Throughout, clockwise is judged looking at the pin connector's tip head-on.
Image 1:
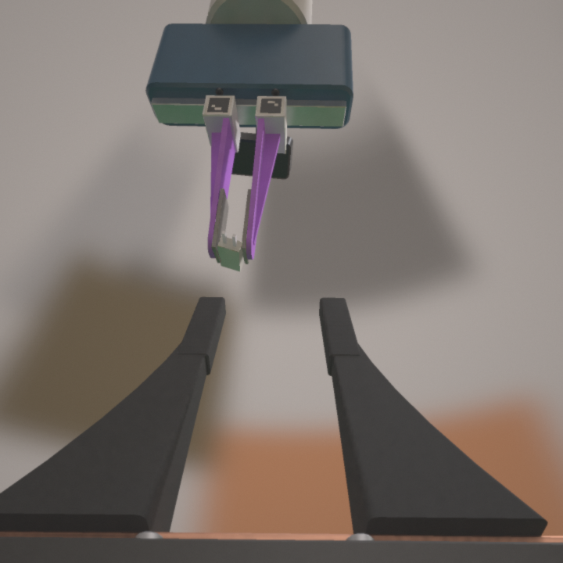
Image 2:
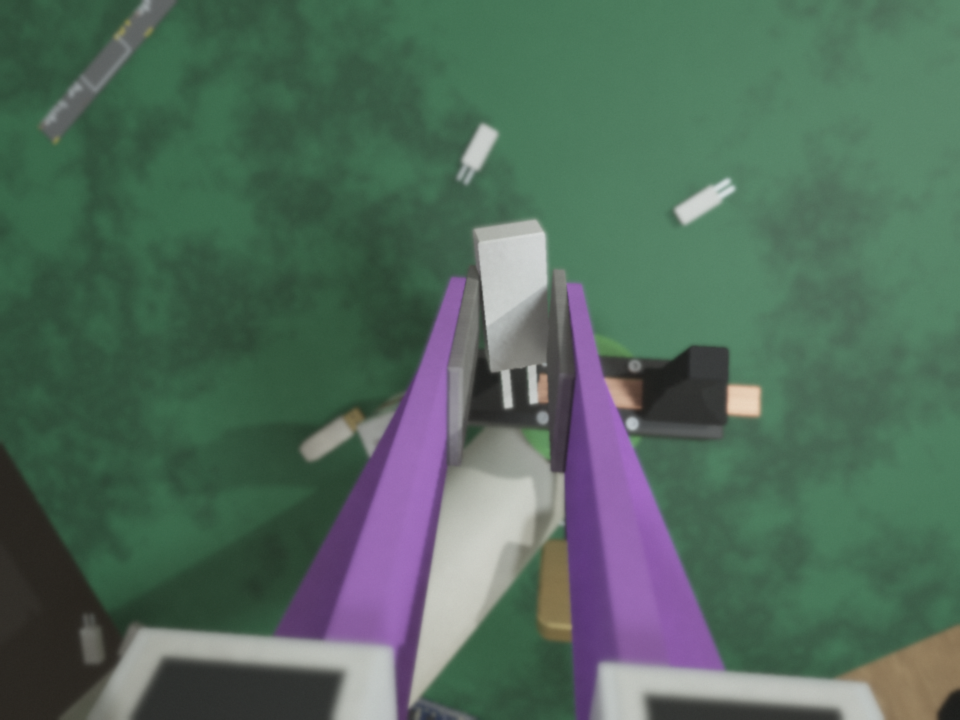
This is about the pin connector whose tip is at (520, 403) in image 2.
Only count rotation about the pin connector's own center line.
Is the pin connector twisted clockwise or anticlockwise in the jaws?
clockwise

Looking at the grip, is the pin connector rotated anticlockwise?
no

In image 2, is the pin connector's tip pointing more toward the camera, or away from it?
away
